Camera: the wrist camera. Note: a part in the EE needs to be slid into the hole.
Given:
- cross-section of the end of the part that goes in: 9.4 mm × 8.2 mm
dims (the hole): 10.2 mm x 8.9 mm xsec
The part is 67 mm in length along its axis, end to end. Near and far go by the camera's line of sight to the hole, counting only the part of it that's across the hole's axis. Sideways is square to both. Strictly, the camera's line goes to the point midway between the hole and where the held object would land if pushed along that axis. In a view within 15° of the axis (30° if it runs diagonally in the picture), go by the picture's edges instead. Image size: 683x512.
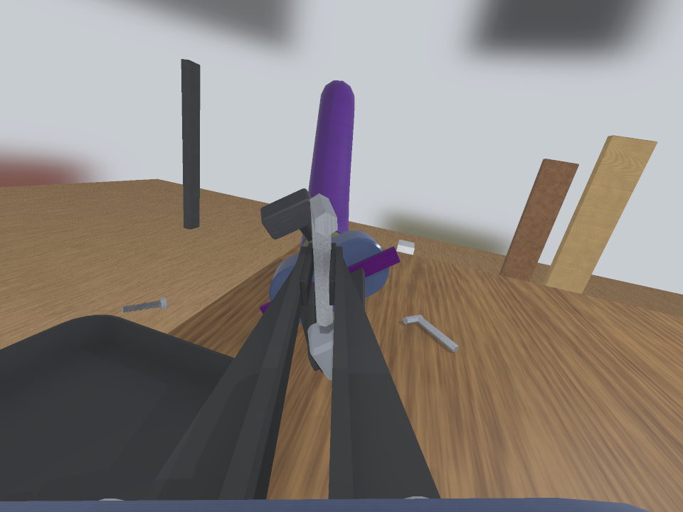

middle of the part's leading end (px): (324, 321)
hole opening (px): (327, 326)
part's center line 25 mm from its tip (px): (323, 281)
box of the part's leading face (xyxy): [317, 317, 331, 326]
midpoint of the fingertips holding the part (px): (322, 253)
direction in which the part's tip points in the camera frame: [0.00, 0.89, 0.45]
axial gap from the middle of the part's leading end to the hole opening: 2 mm
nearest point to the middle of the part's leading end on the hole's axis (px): (325, 323)
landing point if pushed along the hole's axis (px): (326, 324)
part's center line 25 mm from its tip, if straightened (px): (303, 287)
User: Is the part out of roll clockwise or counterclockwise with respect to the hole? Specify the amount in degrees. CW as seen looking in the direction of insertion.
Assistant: clockwise, 1 deg
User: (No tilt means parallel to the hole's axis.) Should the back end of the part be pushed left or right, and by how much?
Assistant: Left, 22°
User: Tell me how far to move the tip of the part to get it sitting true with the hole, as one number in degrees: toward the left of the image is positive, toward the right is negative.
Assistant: -22°
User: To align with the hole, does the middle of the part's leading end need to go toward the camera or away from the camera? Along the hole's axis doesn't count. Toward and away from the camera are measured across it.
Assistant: toward
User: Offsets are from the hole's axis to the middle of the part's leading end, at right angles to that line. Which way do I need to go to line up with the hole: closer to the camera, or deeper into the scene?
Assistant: Closer to the camera.
